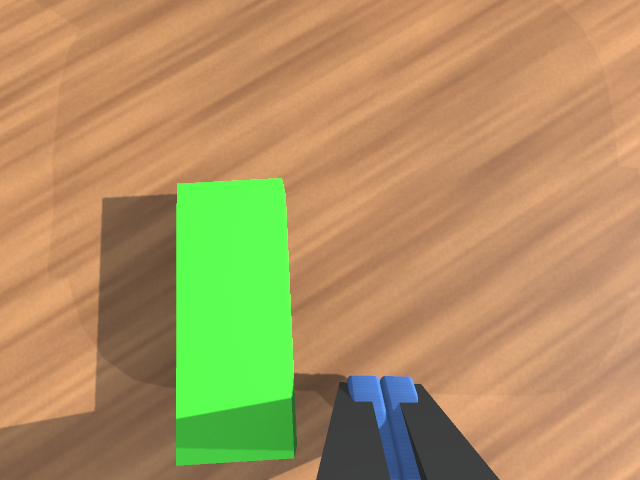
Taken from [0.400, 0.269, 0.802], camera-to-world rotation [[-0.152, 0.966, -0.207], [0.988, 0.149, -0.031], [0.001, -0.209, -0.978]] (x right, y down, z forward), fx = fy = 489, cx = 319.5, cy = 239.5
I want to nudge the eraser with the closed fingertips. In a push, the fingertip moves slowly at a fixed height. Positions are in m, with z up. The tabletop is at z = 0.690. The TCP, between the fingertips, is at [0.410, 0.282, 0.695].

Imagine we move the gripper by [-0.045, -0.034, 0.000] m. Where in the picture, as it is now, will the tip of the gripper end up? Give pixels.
[254, 177]

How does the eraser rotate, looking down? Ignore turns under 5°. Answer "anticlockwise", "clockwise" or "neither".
anticlockwise
